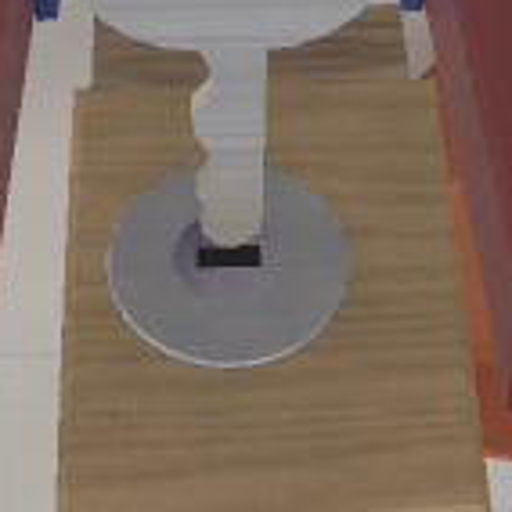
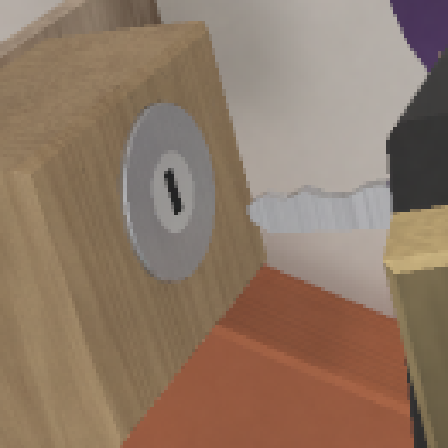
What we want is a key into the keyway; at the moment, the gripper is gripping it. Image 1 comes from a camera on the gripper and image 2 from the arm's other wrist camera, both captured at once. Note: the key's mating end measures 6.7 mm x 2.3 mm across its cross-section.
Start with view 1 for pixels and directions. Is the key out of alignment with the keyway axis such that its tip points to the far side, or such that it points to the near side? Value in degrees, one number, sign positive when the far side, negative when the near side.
-2
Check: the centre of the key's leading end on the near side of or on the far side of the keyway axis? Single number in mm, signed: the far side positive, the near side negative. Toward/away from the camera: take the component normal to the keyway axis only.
-8
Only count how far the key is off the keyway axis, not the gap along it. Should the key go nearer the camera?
No
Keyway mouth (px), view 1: (228, 256)
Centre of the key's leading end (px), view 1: (228, 237)
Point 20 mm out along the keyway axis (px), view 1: (224, 158)
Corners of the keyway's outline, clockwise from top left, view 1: (196, 247), (260, 245), (261, 266), (197, 268)
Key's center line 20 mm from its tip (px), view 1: (227, 117)
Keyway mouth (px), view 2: (173, 191)
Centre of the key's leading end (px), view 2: (251, 210)
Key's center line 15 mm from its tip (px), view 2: (345, 205)
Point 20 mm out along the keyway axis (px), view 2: (287, 185)
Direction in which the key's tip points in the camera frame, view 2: [-0.97, 0.05, 0.22]
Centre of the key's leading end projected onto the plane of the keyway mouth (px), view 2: (150, 215)
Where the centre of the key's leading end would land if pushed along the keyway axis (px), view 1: (231, 317)
